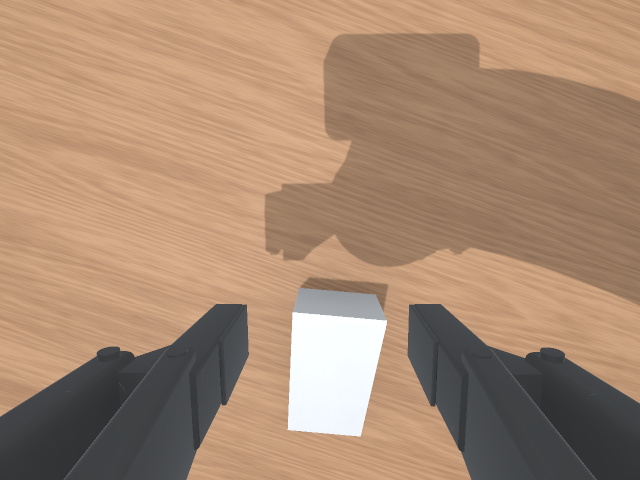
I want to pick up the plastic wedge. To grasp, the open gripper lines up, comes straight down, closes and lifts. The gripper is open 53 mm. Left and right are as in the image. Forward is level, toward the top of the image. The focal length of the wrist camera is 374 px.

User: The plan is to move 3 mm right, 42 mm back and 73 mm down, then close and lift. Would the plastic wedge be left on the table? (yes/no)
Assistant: no

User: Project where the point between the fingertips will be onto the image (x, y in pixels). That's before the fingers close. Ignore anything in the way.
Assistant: (333, 351)

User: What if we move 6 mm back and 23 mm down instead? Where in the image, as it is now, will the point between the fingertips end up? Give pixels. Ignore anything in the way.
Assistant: (327, 322)

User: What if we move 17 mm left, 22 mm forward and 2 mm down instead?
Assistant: (277, 264)

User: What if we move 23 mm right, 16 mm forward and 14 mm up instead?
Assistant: (408, 295)

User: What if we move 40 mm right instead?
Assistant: (448, 331)

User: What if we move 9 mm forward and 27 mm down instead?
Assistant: (327, 281)

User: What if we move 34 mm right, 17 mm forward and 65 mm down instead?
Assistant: (397, 245)

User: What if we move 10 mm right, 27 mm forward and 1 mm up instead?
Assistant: (360, 250)
